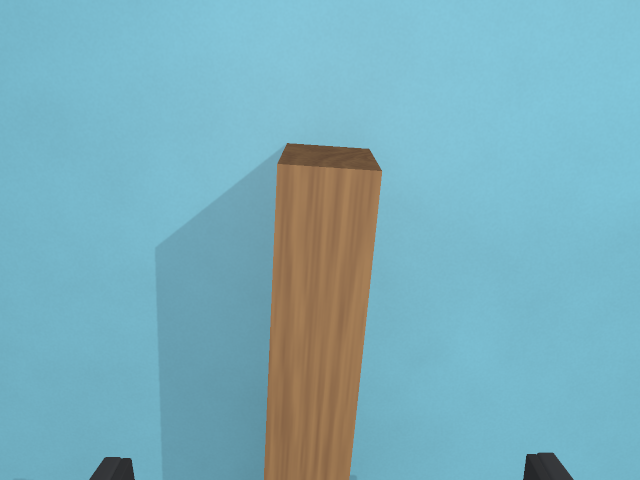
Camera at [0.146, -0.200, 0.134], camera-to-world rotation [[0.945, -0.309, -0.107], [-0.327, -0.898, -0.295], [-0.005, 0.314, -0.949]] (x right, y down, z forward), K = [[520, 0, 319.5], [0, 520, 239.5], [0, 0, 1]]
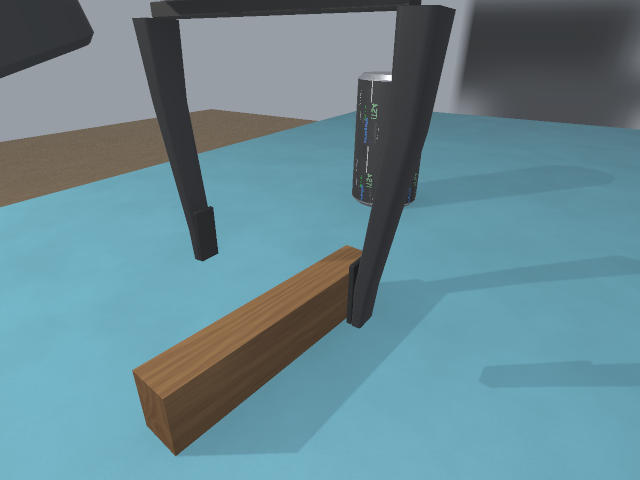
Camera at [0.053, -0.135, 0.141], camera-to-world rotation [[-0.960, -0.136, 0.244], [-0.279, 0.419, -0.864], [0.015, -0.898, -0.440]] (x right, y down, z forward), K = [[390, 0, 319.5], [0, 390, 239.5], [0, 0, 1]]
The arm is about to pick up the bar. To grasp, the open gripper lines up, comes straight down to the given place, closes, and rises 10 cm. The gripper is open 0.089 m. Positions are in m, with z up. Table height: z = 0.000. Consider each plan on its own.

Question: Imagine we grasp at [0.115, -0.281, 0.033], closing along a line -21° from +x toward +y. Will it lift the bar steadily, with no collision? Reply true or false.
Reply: false

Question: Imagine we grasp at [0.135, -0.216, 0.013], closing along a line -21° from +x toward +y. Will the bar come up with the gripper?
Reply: Yes.

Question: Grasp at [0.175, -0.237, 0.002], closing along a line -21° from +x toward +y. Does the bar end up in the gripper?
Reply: No.

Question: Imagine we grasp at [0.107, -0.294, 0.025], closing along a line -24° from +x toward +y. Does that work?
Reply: Yes.

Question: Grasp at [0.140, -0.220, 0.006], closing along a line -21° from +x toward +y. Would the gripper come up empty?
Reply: No.

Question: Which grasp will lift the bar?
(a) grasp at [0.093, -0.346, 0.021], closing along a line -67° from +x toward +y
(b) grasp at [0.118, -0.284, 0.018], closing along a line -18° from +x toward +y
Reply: (b)

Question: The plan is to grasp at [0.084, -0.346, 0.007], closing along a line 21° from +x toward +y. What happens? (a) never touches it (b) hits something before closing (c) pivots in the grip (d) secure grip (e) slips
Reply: e

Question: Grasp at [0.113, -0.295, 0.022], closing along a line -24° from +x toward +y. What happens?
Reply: It's held firmly, and lifts cleanly.

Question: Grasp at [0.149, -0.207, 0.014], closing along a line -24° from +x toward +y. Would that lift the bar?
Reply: No

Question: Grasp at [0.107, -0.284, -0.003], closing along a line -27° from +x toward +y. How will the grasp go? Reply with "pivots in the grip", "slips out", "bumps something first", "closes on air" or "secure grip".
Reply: bumps something first
